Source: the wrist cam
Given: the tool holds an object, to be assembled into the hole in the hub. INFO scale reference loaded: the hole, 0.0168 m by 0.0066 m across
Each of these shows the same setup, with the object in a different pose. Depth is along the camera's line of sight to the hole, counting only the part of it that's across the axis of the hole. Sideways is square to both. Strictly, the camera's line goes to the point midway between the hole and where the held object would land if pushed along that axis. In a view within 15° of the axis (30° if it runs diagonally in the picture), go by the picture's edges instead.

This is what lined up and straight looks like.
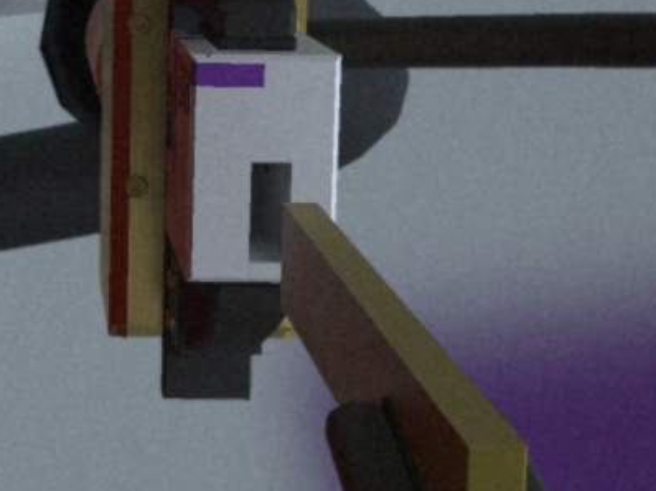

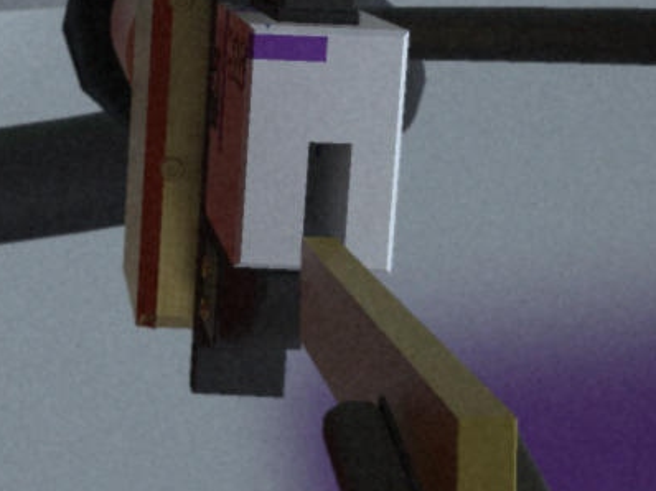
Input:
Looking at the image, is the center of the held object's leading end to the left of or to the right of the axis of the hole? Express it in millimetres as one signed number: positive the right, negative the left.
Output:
-3.4

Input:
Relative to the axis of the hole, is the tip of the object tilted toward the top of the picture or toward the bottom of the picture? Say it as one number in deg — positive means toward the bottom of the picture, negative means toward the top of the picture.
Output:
5

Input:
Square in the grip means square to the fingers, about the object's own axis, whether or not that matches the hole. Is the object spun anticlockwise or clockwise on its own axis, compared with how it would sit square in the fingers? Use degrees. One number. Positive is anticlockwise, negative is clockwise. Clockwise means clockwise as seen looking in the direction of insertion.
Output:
0

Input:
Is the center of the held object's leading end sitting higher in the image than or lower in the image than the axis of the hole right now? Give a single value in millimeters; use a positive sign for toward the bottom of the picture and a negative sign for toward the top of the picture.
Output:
11.1
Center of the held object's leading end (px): (317, 288)

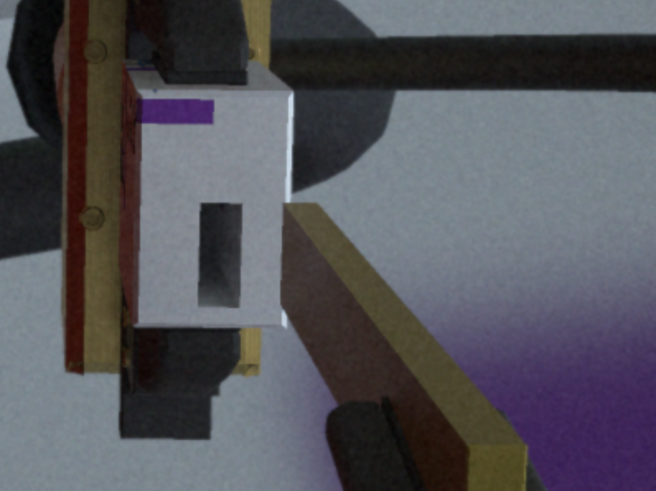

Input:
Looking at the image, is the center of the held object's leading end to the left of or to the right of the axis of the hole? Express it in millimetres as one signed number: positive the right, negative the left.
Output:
10.3

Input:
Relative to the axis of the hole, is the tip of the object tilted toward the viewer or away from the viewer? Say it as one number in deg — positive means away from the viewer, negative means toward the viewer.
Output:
0

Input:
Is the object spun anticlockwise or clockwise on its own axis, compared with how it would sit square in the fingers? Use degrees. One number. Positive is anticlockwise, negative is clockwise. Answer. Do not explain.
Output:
0
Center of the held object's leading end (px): (298, 253)

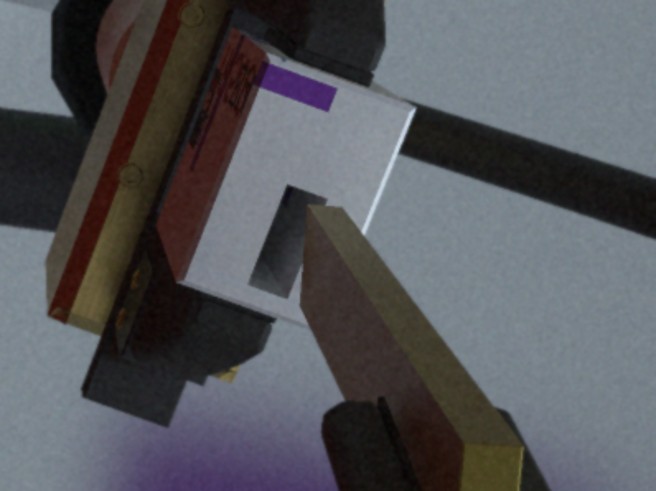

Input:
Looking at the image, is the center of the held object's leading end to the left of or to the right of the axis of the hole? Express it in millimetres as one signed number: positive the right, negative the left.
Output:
3.3

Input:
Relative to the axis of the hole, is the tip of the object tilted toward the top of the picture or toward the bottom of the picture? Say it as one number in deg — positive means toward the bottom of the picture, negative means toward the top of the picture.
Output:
0

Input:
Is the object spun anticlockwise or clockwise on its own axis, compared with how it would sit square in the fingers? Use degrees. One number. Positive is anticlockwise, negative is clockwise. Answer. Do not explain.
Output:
-3

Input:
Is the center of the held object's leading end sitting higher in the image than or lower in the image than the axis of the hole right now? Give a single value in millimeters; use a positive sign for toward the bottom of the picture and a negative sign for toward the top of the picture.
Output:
-0.2
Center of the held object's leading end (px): (320, 256)

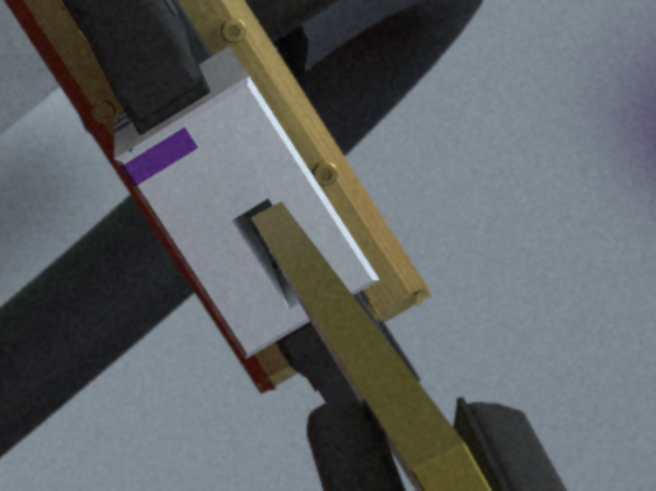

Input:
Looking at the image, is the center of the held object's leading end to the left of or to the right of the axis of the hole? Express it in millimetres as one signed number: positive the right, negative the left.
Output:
1.7

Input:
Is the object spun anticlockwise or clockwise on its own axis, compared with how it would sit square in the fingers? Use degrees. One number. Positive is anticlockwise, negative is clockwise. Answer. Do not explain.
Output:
30

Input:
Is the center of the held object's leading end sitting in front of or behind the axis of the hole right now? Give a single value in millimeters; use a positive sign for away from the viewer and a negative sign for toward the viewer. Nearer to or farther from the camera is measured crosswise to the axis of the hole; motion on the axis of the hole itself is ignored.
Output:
-3.0
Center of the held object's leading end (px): (290, 253)

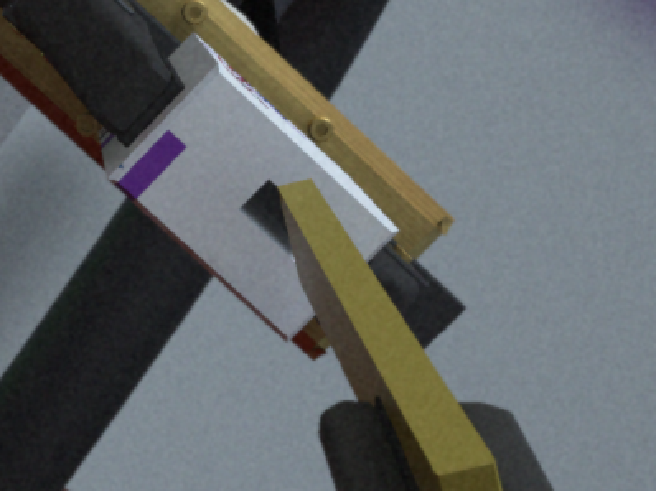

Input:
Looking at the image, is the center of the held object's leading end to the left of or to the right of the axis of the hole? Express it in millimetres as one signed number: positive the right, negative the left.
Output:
0.3

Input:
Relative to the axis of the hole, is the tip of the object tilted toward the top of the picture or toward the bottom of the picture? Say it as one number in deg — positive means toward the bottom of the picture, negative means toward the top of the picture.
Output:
-2

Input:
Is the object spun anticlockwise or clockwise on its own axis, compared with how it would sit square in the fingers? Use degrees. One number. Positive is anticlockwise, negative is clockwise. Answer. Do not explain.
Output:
15

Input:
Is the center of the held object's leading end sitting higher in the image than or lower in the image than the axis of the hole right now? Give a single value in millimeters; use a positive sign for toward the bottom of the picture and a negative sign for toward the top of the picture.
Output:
-2.2
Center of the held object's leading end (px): (305, 230)

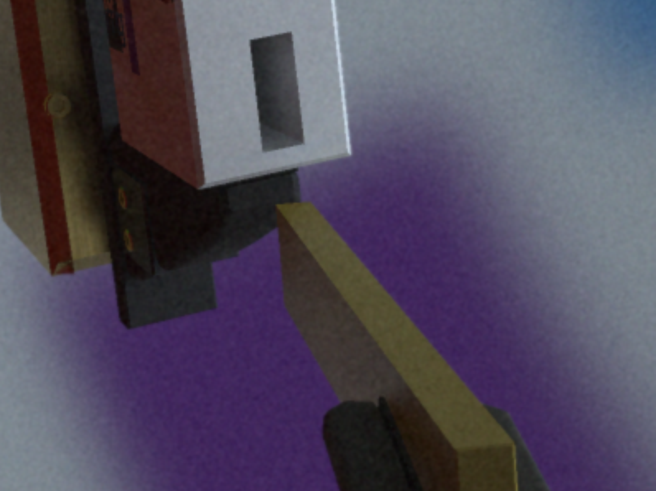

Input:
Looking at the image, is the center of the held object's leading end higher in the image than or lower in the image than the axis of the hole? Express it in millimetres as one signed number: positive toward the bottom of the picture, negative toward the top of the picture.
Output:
19.3

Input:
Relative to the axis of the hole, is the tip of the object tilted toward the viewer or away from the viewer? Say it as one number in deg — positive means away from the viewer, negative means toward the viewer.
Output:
14

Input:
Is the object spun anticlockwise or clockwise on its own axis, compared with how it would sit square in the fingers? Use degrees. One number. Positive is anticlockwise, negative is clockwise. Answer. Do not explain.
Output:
6

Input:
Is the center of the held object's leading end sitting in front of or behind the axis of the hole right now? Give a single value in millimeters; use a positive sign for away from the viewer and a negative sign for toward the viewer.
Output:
14.4
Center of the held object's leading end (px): (296, 253)

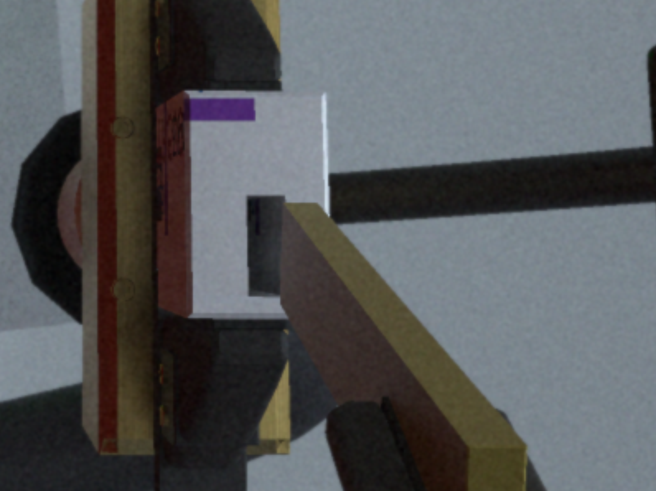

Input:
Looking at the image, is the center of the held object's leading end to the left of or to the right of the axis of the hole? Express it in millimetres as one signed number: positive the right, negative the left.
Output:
-1.5

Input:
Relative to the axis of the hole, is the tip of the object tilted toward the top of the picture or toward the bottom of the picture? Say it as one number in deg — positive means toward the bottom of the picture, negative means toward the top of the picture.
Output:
-15

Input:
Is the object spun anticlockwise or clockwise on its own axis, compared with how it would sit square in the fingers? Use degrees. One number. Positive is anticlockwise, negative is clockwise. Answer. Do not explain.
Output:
0

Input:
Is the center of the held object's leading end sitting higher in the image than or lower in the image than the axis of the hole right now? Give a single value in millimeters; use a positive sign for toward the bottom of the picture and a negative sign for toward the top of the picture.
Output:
0.7
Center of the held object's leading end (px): (298, 253)
